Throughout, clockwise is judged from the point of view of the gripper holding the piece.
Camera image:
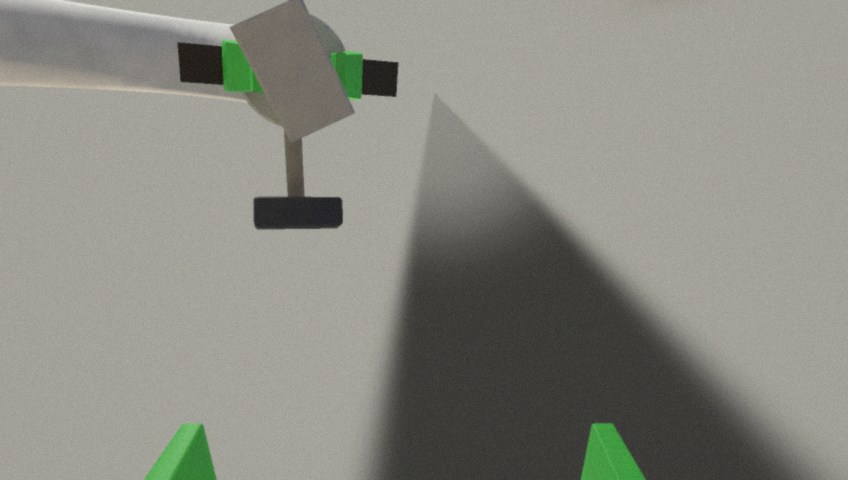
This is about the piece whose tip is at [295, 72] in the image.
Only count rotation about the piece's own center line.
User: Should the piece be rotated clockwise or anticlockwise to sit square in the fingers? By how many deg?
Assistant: 28 deg anticlockwise
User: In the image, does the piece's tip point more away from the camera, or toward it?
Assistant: Toward
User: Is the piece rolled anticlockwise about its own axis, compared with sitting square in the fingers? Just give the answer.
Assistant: No
